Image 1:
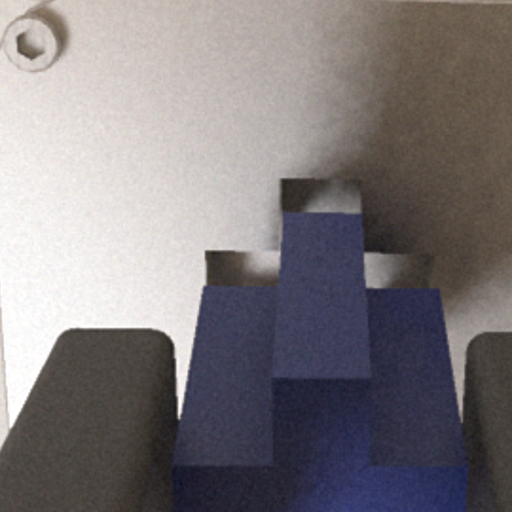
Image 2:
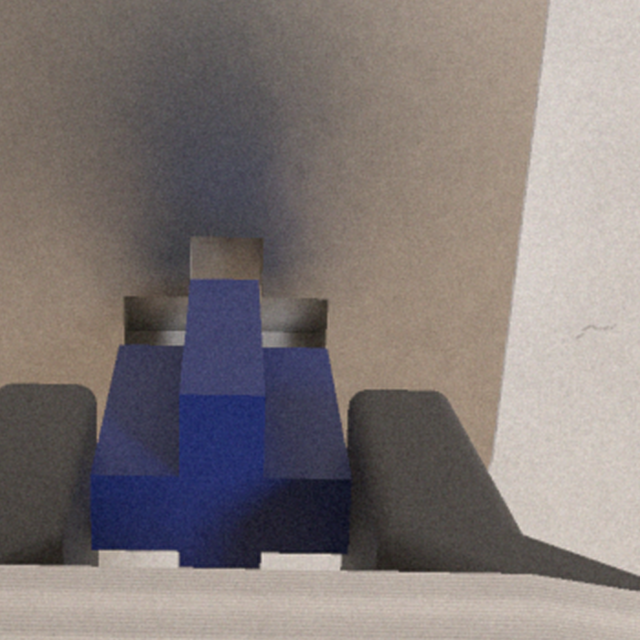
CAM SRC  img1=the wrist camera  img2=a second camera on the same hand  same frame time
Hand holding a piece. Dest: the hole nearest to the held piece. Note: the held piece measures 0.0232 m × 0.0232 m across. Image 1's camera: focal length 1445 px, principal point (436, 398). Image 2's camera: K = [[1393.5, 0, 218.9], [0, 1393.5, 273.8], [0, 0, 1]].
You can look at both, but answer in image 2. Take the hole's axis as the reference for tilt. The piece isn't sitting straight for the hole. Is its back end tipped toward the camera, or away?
Toward

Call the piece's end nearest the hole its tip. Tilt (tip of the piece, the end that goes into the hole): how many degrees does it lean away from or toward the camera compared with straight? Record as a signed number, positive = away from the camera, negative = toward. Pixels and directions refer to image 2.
9°

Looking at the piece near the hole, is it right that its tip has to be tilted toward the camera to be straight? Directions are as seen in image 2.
Yes
